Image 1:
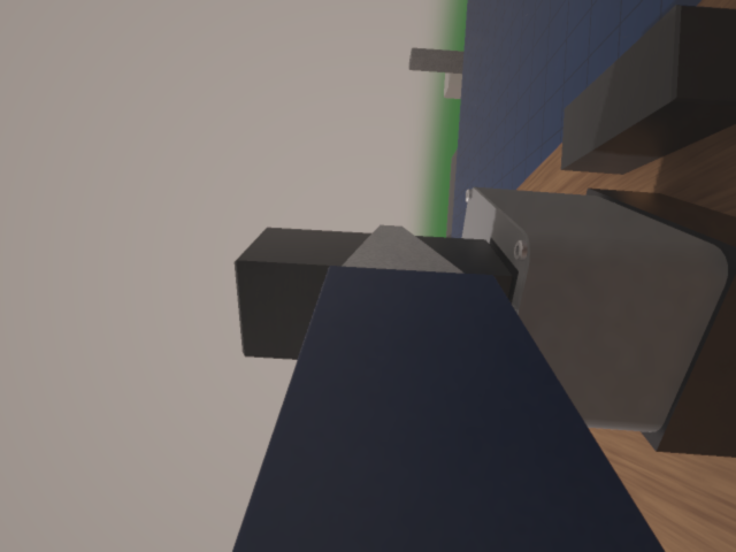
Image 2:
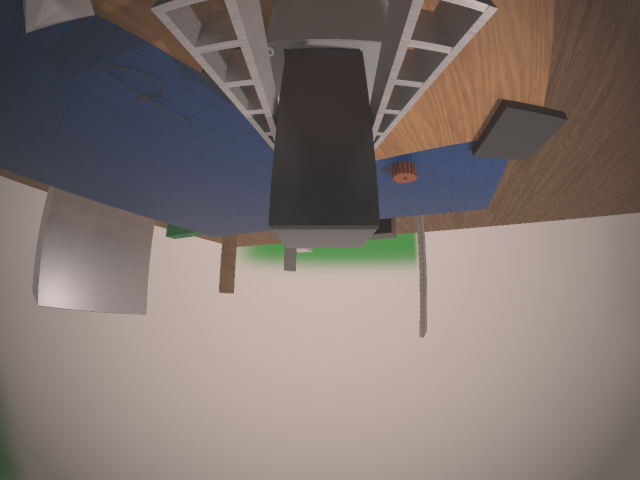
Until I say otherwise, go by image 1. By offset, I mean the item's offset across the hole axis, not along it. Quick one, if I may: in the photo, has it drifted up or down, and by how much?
Down, 1 mm
